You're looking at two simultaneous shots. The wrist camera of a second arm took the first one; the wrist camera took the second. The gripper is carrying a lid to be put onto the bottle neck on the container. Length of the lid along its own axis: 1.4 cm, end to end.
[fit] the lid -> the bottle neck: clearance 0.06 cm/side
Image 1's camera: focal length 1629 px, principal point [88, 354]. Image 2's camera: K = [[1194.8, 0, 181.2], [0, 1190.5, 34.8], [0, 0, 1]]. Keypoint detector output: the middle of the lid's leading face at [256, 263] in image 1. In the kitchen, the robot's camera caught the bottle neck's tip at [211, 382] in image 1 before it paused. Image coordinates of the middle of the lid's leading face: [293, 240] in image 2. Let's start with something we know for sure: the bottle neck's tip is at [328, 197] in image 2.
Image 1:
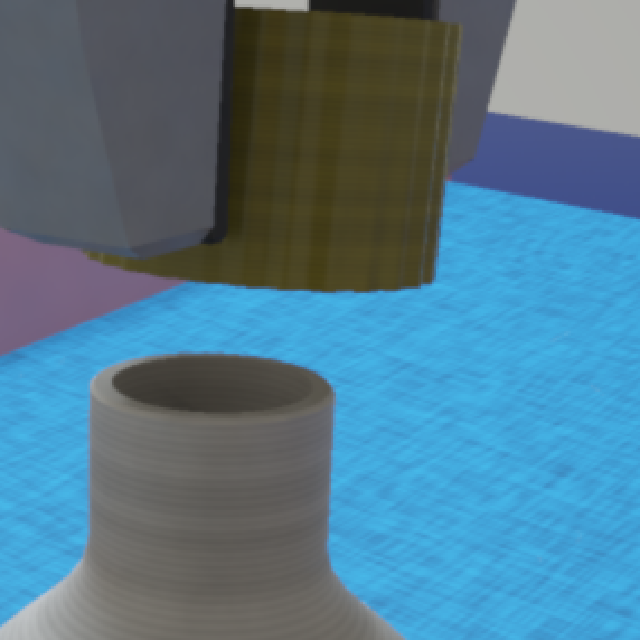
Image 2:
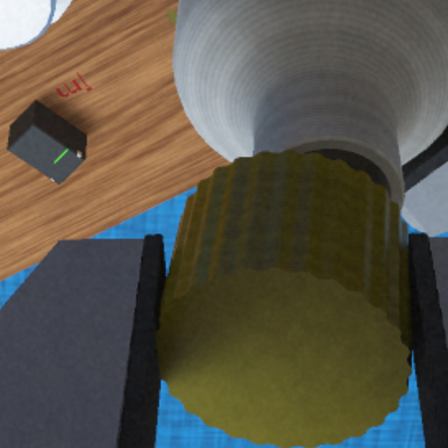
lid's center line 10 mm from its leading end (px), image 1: [272, 86]
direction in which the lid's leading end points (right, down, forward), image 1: [-0.07, 0.98, 0.19]
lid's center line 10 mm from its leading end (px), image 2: [284, 324]
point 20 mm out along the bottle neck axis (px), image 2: [339, 365]
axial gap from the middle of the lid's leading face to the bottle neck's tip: 6.5 mm
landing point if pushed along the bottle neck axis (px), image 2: [291, 192]
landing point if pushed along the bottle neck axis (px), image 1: [252, 372]
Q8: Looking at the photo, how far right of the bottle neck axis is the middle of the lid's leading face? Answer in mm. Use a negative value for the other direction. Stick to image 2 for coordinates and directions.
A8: -3.3
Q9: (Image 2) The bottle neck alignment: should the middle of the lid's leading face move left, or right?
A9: right
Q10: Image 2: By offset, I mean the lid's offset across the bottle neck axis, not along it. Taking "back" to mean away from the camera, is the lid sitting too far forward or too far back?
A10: too far forward
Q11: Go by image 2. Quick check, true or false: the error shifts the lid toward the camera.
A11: True
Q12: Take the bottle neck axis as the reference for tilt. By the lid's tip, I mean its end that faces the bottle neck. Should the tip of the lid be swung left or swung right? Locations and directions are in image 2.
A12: It should be swung left.
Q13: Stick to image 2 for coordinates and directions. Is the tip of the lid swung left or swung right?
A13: It's swung right.
